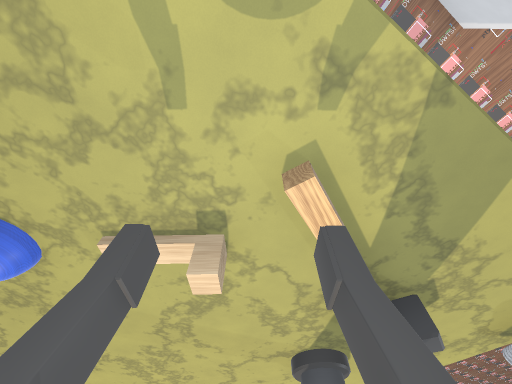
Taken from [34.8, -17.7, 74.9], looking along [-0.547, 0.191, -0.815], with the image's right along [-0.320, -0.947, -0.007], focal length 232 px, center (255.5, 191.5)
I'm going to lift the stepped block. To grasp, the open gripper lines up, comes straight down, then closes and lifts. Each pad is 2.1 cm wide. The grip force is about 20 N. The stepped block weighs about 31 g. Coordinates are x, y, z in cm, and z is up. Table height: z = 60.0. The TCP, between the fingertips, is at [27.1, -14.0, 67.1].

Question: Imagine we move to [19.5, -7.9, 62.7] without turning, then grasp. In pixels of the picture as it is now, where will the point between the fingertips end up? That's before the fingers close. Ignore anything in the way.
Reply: [206, 276]

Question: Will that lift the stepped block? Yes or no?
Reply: Yes

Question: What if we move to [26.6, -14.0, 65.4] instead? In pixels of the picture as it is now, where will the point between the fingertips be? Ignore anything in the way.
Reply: [241, 224]

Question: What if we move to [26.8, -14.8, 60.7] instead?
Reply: [255, 173]
